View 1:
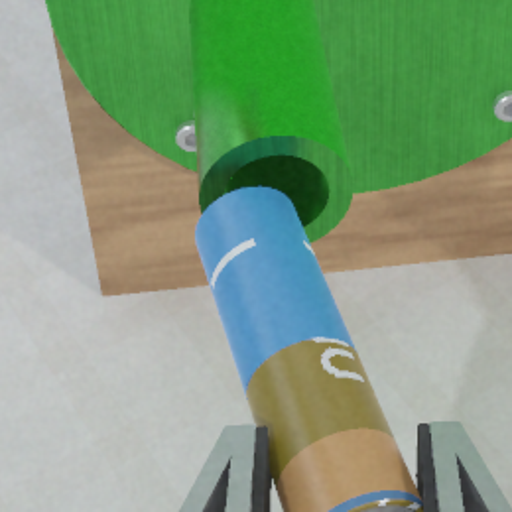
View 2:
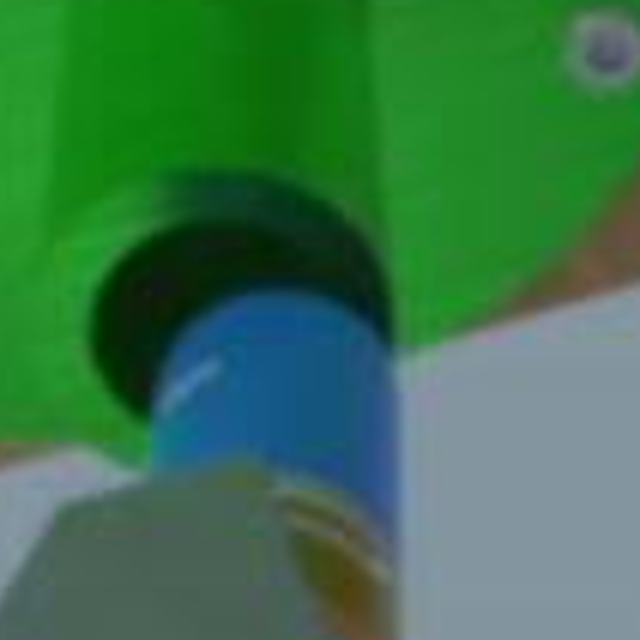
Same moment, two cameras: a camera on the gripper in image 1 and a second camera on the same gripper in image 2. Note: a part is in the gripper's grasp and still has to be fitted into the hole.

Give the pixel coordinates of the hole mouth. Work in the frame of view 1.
(276, 195)

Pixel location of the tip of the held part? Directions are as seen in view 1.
(245, 224)

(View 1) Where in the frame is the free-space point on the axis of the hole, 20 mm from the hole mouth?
(291, 304)

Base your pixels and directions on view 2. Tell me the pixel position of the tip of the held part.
(279, 406)

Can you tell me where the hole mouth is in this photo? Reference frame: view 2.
(212, 330)

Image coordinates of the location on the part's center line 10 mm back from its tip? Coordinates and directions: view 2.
(273, 472)

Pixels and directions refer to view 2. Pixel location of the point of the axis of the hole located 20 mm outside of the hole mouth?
(210, 524)

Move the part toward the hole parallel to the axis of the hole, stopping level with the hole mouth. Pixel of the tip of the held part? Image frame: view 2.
(279, 385)

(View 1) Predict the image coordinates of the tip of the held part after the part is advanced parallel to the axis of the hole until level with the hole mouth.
(243, 213)

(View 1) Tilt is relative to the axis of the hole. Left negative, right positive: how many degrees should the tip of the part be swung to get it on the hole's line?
11°

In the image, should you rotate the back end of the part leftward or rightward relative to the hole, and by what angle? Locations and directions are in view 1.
Leftward, 11°

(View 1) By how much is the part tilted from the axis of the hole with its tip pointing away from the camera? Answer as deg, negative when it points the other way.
-1
